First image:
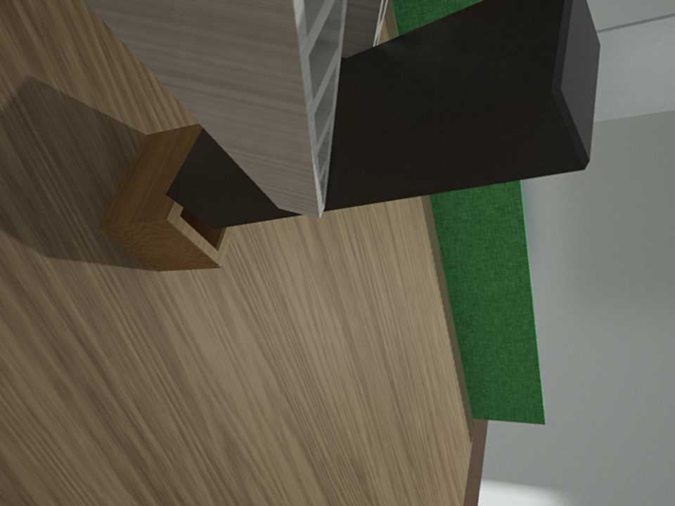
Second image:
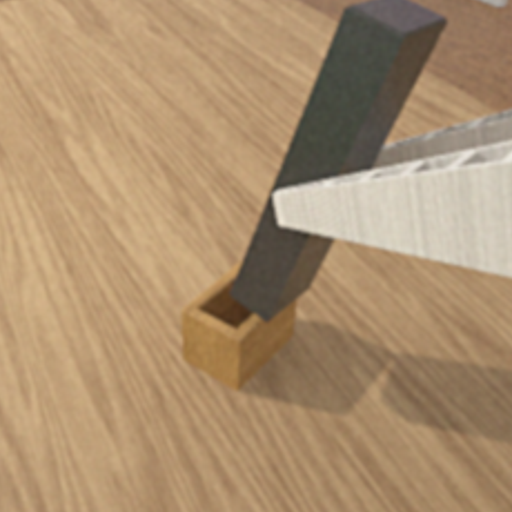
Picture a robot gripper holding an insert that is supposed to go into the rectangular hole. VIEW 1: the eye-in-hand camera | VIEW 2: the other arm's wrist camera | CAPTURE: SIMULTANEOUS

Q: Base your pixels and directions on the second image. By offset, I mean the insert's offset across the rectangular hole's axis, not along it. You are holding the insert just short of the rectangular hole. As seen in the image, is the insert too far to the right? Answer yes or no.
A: Yes
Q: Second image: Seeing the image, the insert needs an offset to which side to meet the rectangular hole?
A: The left
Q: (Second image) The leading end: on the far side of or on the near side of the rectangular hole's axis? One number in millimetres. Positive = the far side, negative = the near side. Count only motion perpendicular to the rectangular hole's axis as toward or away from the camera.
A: -6
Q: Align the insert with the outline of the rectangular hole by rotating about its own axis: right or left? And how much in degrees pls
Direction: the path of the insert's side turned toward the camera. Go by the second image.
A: 0°
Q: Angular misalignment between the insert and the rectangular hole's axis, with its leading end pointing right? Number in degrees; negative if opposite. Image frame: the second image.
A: -16
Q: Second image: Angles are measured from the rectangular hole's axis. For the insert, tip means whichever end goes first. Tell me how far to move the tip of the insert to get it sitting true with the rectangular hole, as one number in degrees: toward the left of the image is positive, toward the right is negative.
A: -16°
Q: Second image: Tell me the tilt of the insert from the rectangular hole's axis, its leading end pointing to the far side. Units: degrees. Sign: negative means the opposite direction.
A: 1
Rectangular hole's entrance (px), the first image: (215, 194)
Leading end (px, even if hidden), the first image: (209, 172)
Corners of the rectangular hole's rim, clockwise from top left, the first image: (213, 141), (243, 177), (217, 248), (181, 215)
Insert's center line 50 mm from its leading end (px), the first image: (298, 147)
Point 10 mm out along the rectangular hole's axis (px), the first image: (234, 192)
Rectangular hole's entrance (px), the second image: (240, 297)
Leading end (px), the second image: (269, 293)
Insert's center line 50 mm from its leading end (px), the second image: (307, 211)
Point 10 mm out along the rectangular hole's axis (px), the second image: (241, 281)
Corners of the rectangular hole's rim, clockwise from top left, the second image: (197, 308), (244, 269), (282, 286), (236, 328)
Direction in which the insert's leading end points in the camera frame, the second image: [-0.23, 0.69, 0.68]
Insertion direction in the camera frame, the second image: [0.03, 0.74, 0.67]
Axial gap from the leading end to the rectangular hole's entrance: 9 mm
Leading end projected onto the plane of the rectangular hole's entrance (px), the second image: (268, 307)
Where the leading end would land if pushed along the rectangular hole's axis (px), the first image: (191, 175)
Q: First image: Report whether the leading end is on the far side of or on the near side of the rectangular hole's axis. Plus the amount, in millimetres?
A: Near side, 12 mm
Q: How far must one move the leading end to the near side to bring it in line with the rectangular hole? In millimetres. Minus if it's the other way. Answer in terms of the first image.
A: -12
